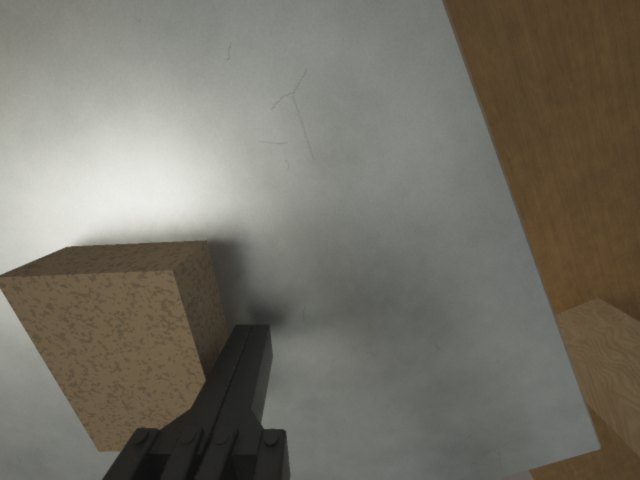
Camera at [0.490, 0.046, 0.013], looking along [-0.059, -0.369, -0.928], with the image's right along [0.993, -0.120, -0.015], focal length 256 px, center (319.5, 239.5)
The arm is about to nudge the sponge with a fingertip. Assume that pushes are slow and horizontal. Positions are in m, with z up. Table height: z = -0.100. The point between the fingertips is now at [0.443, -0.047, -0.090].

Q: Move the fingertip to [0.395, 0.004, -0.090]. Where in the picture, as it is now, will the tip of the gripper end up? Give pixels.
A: [126, 262]

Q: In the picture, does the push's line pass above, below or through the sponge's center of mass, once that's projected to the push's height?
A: Above it

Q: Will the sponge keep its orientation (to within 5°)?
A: No.
